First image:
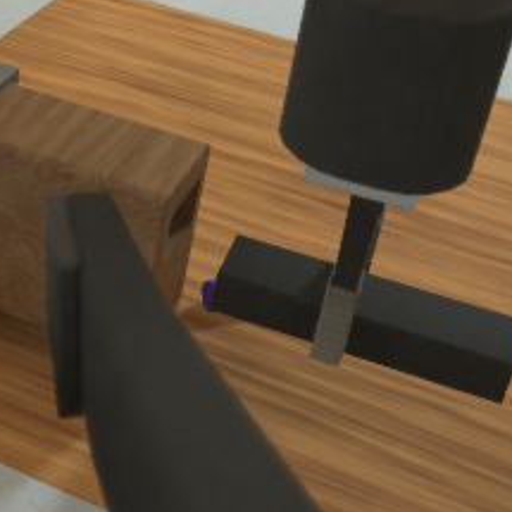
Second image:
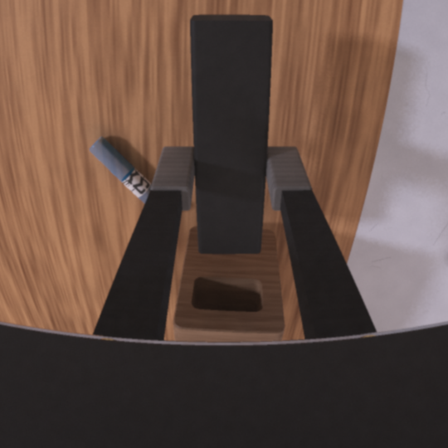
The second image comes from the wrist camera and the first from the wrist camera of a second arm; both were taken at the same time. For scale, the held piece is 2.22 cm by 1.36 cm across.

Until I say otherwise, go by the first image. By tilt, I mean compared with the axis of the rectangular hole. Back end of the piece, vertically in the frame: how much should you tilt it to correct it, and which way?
2°, down
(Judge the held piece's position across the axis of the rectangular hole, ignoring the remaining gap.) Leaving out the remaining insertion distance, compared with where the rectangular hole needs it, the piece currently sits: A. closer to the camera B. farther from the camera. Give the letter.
B
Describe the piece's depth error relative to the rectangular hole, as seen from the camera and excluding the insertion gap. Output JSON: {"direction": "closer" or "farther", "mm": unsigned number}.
{"direction": "farther", "mm": 7.2}
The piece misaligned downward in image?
Yes
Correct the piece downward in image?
No
